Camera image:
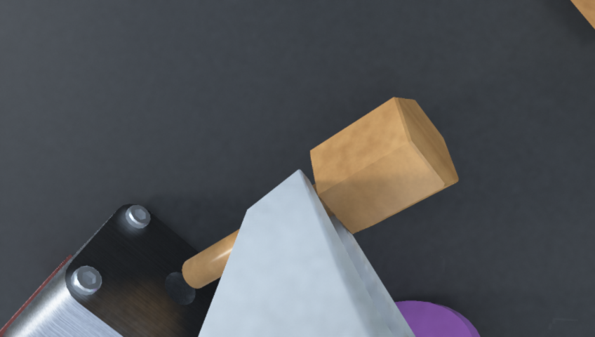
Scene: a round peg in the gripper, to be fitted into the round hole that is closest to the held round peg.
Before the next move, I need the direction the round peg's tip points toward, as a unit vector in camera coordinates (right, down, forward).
[-0.74, 0.47, 0.48]
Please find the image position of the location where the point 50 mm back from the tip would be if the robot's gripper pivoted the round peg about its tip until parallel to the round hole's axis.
(321, 168)
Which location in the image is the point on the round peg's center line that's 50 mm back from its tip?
(337, 191)
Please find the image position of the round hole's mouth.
(180, 288)
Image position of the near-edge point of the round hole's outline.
(169, 297)
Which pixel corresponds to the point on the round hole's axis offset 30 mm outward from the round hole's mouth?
(249, 232)
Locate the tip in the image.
(193, 274)
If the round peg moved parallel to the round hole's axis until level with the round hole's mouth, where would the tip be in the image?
(178, 286)
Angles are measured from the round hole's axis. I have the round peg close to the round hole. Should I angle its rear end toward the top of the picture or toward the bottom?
Top
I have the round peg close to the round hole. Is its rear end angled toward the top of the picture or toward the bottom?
Bottom
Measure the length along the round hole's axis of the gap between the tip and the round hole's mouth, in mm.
7 mm
